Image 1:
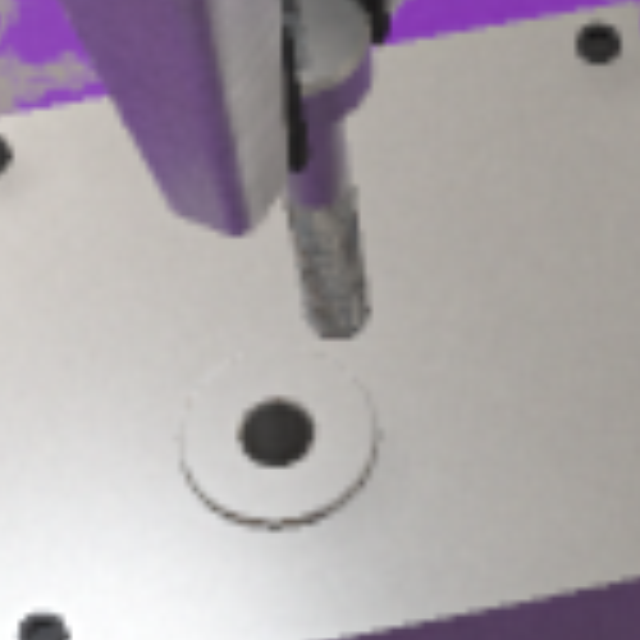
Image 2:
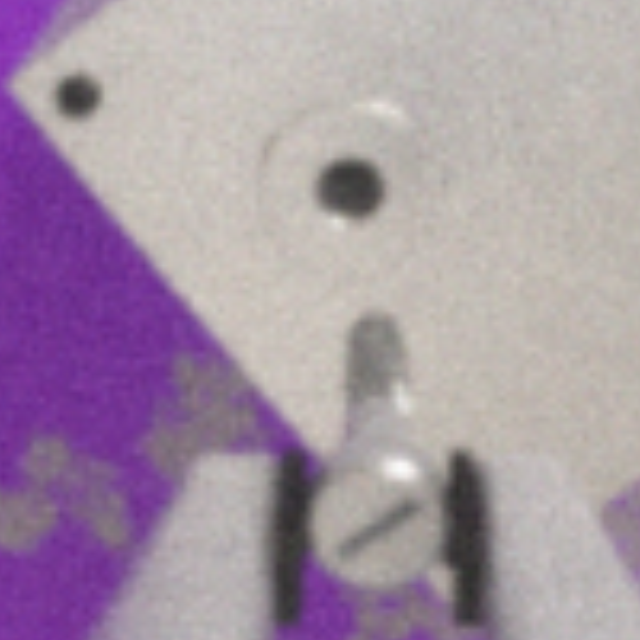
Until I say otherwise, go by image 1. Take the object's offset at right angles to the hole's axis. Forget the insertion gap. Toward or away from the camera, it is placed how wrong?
Too much toward the camera

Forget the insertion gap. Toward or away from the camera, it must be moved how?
Away from the camera

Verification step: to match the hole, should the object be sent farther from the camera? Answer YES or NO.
YES

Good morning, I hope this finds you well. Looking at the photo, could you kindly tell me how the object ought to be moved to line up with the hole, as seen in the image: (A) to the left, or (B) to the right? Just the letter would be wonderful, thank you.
A
